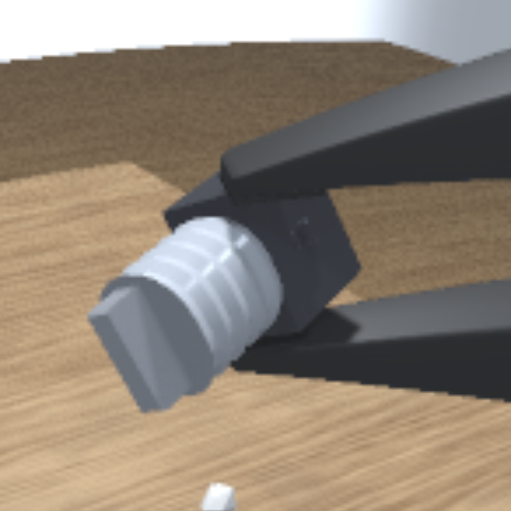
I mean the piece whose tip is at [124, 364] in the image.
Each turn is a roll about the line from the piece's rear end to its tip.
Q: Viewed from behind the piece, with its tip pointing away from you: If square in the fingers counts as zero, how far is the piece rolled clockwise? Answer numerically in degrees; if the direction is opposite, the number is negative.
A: 31
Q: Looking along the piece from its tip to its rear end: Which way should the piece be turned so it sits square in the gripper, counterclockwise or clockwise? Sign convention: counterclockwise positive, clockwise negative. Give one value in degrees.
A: -31
